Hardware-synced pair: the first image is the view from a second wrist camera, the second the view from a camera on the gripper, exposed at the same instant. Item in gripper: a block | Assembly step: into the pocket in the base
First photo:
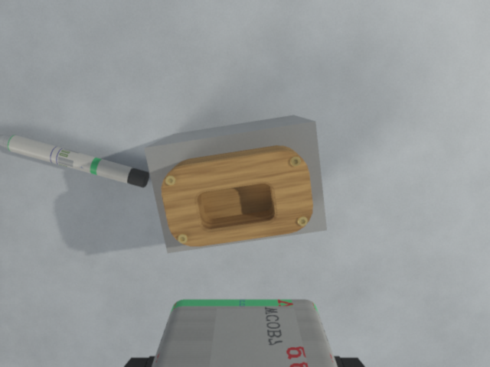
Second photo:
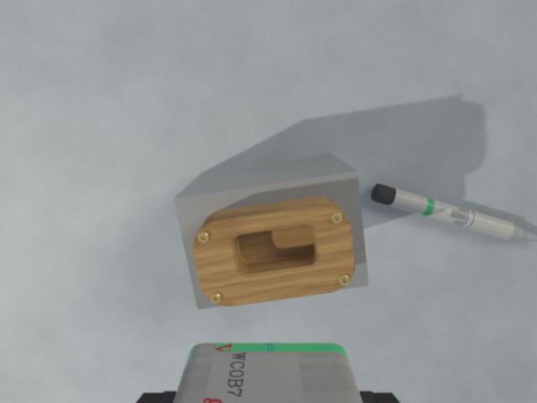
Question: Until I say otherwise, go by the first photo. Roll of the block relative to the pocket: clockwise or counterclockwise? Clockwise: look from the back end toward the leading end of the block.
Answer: clockwise

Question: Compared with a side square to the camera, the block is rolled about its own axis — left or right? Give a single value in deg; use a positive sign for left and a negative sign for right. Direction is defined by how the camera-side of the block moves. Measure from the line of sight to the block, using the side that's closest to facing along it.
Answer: 0

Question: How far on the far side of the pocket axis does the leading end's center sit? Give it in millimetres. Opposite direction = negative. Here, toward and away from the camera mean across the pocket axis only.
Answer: 3.2
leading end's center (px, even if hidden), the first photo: [244, 329]
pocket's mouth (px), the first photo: [236, 207]
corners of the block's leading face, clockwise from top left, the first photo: [175, 300], [313, 300], [310, 356], [178, 356]
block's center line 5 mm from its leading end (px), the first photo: [244, 344]
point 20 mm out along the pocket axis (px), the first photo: [235, 223]
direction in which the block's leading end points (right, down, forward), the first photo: [0.00, -0.23, 0.97]
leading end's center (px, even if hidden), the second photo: [267, 375]
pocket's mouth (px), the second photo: [276, 251]
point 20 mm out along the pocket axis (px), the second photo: [277, 271]
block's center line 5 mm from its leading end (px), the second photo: [267, 393]
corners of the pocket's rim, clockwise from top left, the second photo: [232, 236], [313, 224], [319, 265], [239, 276]
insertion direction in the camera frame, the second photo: [0.00, -0.23, 0.97]
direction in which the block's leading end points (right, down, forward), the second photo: [0.00, -0.23, 0.97]
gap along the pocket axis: 78.4 mm
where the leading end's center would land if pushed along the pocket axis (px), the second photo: [268, 243]
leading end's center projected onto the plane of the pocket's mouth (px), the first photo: [243, 214]
